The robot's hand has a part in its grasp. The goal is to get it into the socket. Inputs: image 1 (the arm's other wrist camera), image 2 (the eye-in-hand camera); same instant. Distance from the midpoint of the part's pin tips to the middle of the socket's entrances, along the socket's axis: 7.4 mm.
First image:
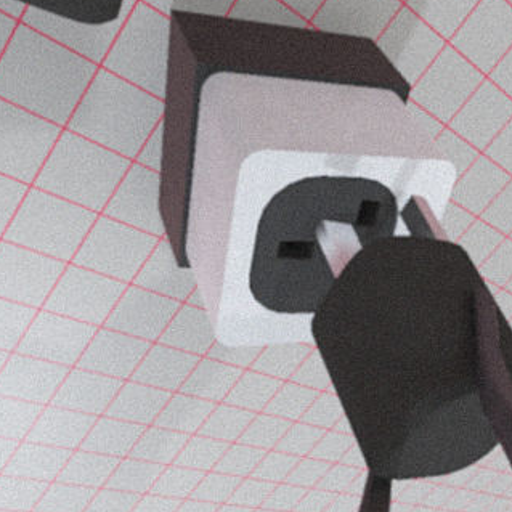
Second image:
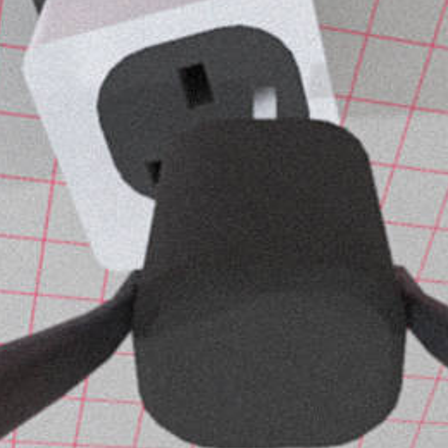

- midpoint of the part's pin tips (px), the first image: [358, 231]
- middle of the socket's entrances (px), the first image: [324, 249]
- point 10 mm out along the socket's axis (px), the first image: [337, 273]
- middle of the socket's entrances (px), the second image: [206, 117]
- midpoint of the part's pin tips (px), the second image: [265, 136]
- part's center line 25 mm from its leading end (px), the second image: [266, 212]
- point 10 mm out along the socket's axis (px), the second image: [209, 140]
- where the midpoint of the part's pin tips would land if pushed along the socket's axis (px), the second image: [260, 119]
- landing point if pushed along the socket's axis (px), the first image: [347, 214]
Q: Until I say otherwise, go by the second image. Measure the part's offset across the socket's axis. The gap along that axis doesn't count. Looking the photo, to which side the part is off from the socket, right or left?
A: Right
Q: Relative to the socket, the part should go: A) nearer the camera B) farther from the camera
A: A
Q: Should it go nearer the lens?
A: Yes
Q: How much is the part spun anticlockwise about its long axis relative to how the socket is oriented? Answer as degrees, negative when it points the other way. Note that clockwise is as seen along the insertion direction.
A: -12
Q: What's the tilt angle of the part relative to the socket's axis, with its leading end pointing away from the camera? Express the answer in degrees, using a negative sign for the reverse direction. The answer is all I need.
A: -3
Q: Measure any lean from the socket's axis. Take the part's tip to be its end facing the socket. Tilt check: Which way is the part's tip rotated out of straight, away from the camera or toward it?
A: The tip is rotated 3° toward the camera.
